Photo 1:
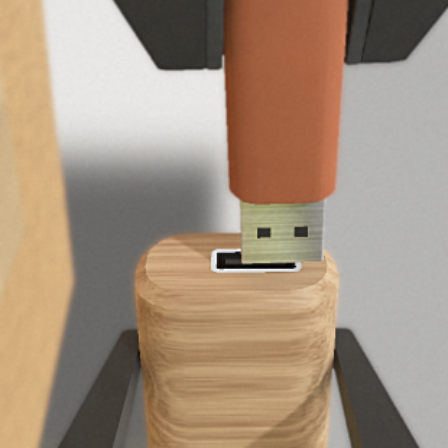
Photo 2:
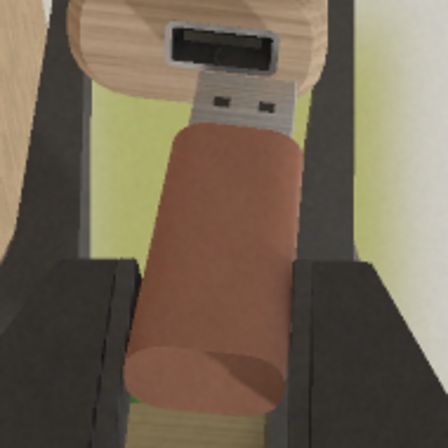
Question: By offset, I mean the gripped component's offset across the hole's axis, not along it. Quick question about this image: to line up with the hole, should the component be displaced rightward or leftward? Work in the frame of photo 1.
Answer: It should be displaced leftward.

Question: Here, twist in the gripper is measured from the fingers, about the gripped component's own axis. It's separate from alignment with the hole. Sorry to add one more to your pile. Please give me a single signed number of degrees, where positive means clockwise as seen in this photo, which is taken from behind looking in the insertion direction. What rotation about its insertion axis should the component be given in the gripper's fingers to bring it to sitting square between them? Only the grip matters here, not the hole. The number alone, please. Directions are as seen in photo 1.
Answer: -6

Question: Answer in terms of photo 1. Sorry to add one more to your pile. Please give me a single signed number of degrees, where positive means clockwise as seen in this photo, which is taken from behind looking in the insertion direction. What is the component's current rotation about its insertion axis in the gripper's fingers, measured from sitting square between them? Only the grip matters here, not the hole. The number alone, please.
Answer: 6

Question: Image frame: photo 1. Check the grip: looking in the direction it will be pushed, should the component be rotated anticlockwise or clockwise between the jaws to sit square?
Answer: It should be rotated anticlockwise between the jaws.

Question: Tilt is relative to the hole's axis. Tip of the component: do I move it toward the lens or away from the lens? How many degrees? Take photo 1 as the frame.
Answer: Toward the lens, 6°

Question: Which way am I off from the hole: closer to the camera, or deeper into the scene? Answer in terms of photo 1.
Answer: Closer to the camera.

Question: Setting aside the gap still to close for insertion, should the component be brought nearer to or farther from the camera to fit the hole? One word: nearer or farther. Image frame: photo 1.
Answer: farther
